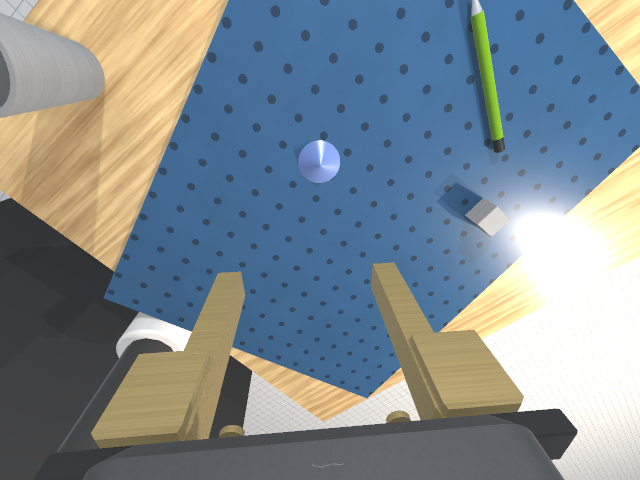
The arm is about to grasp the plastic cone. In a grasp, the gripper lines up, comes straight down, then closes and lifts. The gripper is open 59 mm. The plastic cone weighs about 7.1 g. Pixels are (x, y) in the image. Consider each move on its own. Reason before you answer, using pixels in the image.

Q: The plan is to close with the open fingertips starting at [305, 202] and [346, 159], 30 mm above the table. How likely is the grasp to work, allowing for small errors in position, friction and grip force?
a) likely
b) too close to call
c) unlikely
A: Way in: clear.
Between the pads: nothing. They close 18 mm short of it.
Answer: c

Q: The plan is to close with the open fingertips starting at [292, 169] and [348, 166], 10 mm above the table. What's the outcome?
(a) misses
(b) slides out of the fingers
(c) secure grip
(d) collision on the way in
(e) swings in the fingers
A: Way in: clear.
The fingers overlap it by 5 mm from their tips.
They meet a corner or a slope.
That's too steep for friction to hold.
Answer: b
